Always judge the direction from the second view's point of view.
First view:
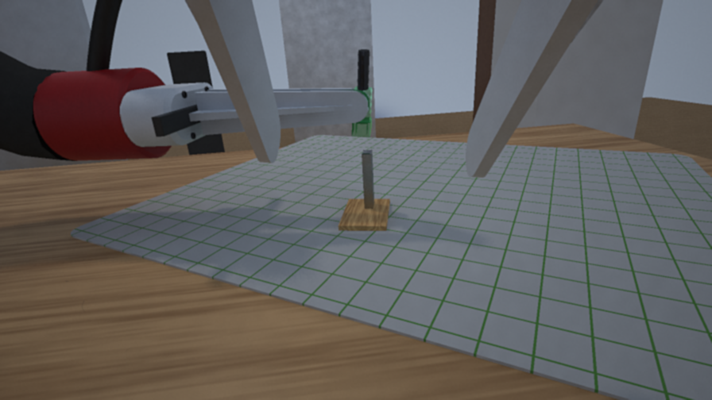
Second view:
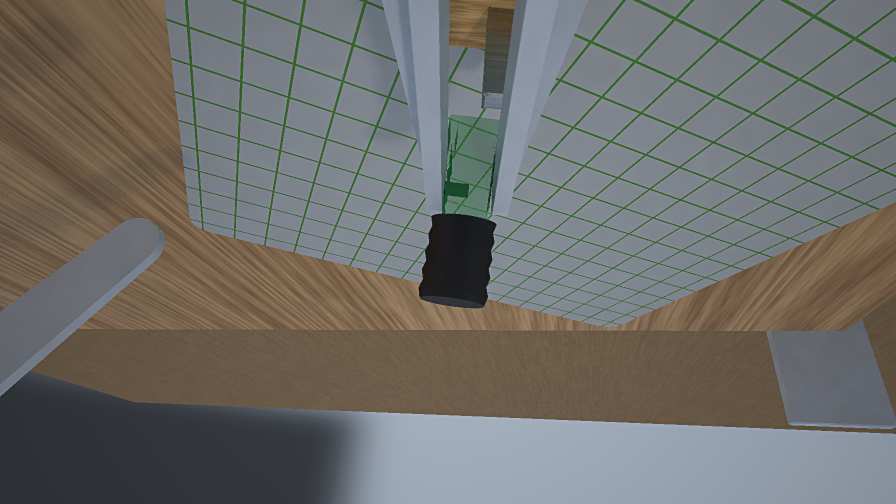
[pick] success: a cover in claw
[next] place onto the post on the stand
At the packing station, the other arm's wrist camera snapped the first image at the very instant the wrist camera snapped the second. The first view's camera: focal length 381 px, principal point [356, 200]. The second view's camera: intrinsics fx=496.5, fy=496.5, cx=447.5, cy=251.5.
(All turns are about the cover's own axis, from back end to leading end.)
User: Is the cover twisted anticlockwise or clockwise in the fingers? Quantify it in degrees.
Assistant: anticlockwise, 0.2°
